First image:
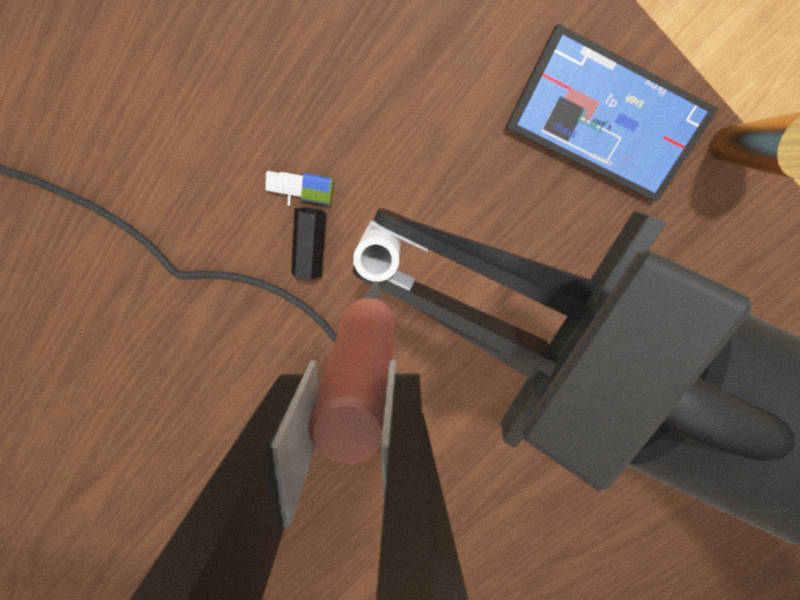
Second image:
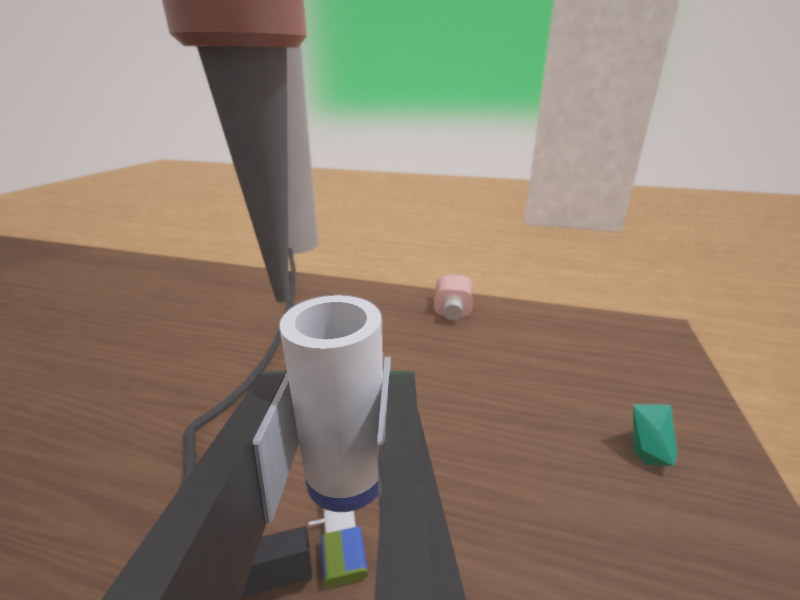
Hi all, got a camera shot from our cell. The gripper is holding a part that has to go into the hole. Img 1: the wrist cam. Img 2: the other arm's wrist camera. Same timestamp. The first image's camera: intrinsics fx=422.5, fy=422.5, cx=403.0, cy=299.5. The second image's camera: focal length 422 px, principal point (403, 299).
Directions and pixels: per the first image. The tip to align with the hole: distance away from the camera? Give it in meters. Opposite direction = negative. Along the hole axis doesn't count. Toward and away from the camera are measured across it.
-0.0061

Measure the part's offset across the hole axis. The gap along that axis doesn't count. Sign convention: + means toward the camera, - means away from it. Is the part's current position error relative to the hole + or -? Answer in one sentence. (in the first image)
The error is -.

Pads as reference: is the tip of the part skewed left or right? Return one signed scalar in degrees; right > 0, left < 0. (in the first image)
-1
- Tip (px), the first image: (375, 283)
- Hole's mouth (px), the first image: (376, 259)
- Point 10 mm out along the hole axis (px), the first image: (373, 268)
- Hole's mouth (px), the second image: (331, 319)
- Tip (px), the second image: (282, 299)
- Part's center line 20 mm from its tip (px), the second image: (258, 144)
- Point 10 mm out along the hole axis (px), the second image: (325, 256)
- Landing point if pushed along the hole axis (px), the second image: (287, 329)
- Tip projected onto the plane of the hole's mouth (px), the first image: (377, 278)

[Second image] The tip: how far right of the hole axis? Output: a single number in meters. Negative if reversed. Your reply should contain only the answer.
-0.0063

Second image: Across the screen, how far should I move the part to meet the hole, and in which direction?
6.3 mm to the right
